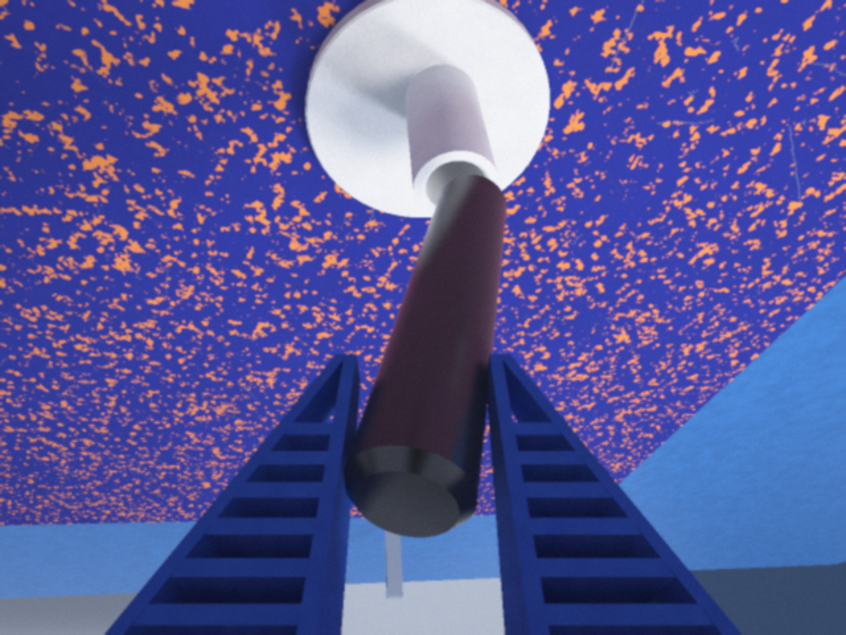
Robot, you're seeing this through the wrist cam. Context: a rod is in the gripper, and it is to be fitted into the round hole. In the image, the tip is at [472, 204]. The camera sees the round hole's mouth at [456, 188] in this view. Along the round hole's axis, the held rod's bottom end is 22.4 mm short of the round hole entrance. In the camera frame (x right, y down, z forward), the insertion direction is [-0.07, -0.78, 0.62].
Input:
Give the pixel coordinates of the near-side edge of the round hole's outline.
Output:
[451, 163]

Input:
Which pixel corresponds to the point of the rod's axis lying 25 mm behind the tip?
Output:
[461, 254]

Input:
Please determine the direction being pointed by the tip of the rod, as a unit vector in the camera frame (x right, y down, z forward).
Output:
[0.17, -0.59, 0.79]

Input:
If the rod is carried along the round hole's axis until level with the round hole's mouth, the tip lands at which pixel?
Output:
[462, 151]

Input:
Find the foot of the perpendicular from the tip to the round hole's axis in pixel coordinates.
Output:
[465, 241]

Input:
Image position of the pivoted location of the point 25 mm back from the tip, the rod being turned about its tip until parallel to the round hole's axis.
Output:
[487, 278]

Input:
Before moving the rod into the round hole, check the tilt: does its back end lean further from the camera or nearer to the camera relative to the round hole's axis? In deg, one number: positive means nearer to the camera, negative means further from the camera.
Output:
17

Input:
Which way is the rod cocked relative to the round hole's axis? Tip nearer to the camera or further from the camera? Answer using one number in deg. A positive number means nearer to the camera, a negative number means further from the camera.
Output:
-17

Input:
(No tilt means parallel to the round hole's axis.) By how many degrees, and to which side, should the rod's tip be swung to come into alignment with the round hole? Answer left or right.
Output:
10 degrees, left

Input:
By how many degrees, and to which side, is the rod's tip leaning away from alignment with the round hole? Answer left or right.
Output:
10 degrees, right

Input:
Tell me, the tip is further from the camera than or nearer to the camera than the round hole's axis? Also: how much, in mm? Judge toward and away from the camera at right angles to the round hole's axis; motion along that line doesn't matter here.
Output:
12 mm nearer

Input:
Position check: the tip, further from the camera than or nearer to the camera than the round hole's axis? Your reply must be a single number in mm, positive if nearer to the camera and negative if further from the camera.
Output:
12

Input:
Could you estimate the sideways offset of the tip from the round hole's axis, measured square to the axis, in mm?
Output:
13
